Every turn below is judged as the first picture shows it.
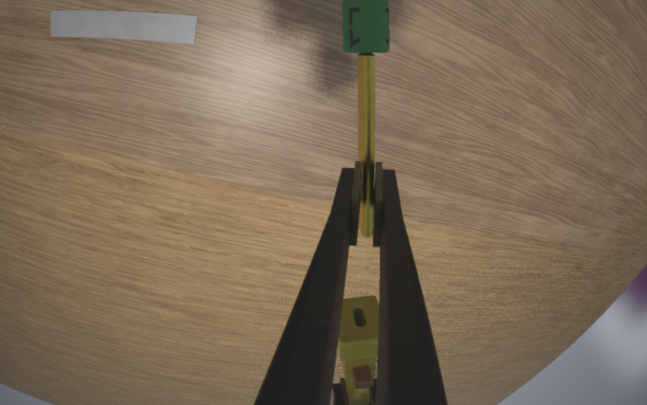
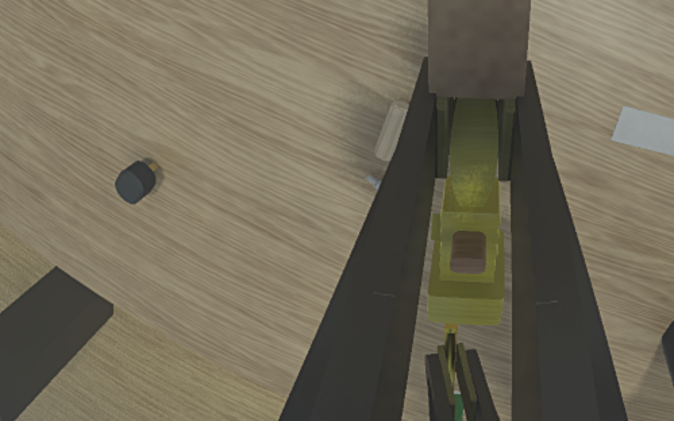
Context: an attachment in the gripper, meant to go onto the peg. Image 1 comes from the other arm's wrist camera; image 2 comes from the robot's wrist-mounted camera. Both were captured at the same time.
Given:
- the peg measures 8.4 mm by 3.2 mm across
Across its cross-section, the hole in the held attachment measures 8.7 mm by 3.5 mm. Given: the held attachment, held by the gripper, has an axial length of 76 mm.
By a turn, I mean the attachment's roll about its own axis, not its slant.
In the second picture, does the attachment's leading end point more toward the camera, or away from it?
Away
